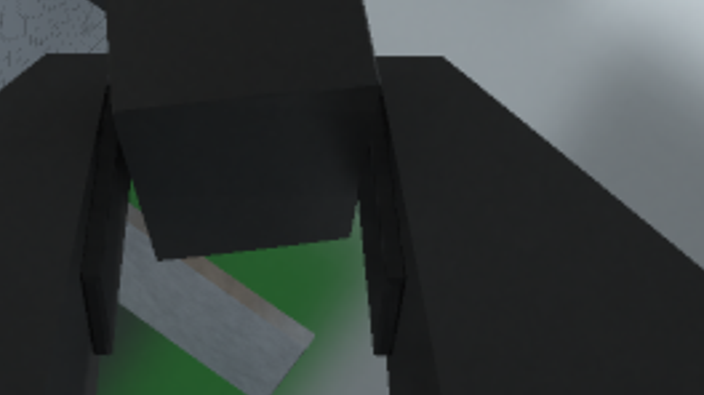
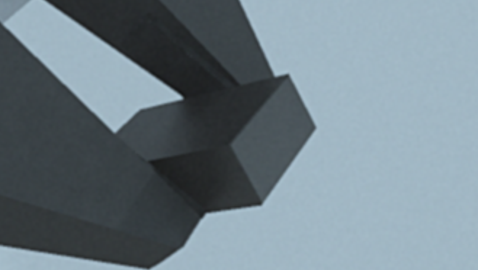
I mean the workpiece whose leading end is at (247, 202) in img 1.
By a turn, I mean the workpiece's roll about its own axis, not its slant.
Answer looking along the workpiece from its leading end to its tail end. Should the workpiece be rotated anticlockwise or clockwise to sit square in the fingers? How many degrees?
anticlockwise, 7°

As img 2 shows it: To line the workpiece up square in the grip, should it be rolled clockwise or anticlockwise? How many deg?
anticlockwise, 7°

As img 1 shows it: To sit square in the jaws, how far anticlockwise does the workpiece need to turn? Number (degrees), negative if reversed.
-7
